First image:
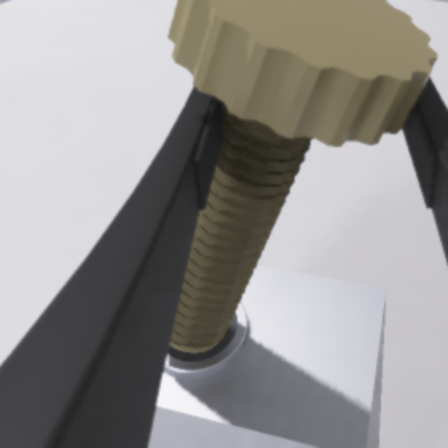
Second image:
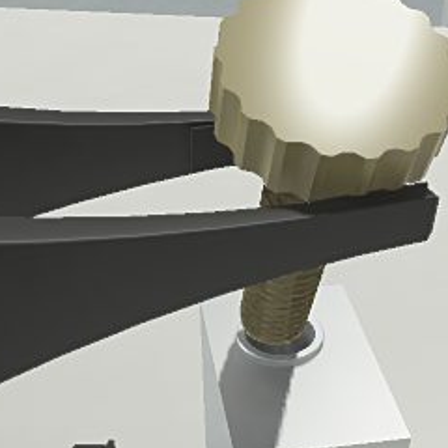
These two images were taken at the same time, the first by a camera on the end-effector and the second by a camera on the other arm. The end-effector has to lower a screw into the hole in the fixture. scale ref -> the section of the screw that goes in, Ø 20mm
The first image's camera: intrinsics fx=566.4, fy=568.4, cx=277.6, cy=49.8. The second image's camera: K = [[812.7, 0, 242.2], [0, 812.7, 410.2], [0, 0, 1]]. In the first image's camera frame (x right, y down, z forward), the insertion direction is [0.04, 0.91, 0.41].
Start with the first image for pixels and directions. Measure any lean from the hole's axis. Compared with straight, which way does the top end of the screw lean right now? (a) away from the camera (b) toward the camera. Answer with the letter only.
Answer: b
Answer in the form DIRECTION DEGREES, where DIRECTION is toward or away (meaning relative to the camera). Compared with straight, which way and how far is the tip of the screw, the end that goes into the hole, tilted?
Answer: away 8
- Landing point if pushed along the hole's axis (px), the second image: (271, 332)
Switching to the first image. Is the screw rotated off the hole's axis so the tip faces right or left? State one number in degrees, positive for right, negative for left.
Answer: -20
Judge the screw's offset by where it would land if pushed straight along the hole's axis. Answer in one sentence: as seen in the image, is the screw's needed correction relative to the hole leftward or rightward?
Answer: Its needed correction is rightward.
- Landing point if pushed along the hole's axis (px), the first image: (192, 332)
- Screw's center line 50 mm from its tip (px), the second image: (303, 200)
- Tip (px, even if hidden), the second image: (272, 317)
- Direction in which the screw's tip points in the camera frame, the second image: [-0.11, 0.44, 0.89]
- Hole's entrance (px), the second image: (280, 332)
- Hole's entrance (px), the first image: (197, 325)
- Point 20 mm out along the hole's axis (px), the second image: (282, 274)
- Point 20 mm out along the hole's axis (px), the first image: (189, 266)
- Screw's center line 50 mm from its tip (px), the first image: (250, 167)
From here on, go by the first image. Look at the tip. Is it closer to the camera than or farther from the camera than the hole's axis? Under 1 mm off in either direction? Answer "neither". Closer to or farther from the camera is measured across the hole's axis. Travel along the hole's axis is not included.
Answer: Closer
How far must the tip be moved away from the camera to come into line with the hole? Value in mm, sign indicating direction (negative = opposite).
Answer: 1.7
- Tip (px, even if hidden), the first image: (190, 317)
